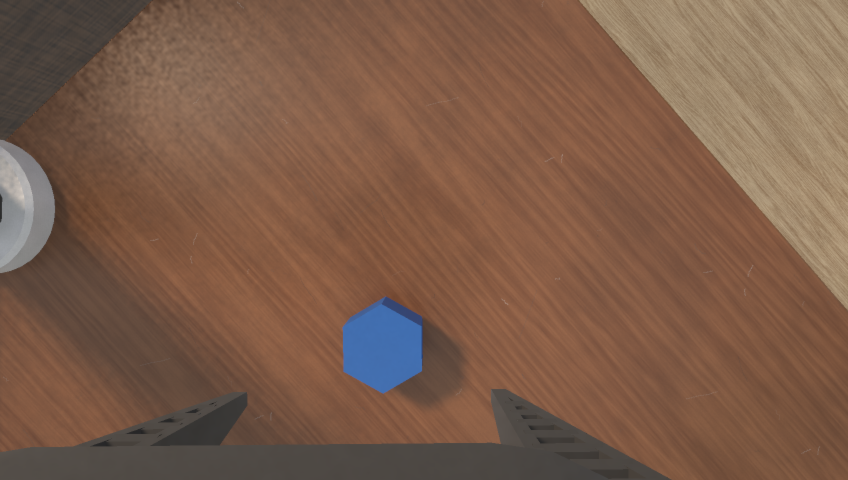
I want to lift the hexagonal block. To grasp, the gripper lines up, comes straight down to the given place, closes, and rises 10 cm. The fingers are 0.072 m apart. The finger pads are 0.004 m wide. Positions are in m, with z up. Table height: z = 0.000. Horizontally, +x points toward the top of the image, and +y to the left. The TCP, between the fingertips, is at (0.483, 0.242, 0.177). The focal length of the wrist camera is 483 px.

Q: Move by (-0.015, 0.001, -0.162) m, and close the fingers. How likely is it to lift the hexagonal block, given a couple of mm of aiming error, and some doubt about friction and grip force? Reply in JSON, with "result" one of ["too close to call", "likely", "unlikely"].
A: {"result": "too close to call"}

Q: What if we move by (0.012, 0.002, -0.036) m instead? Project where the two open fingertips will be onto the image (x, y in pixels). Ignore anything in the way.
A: (278, 330) and (474, 327)

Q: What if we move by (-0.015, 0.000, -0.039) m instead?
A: (287, 399) and (478, 397)
